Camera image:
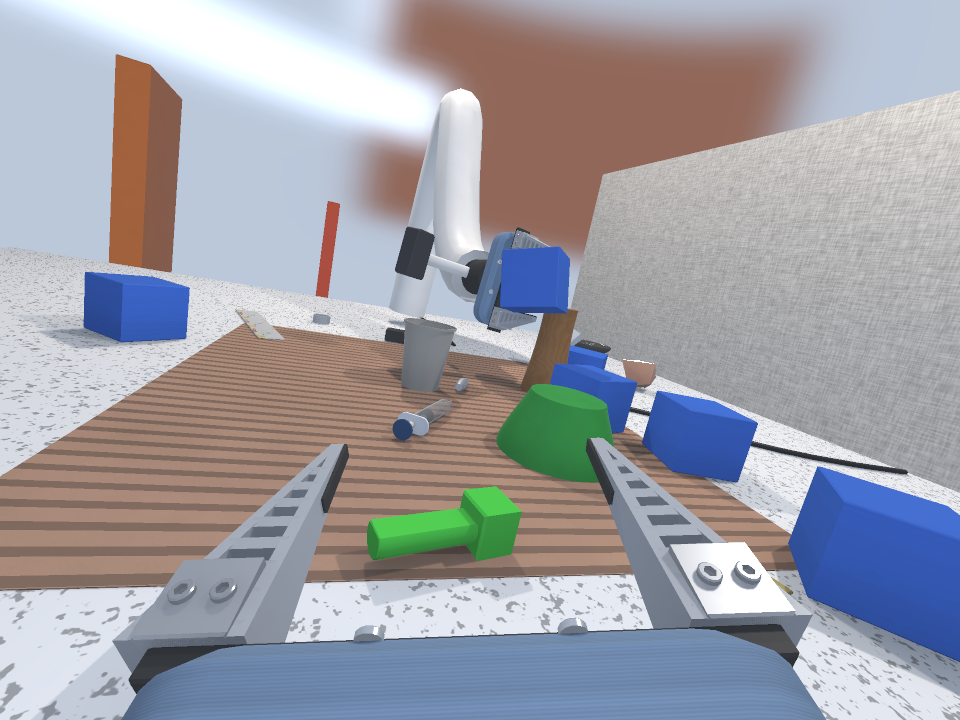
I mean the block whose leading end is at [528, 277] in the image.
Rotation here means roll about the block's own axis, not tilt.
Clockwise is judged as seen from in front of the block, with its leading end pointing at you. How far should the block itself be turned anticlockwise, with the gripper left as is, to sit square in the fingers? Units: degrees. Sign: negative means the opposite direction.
-15

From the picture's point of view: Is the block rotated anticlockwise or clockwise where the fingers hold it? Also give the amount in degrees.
15 deg anticlockwise

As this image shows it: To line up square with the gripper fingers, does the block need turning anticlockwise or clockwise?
clockwise
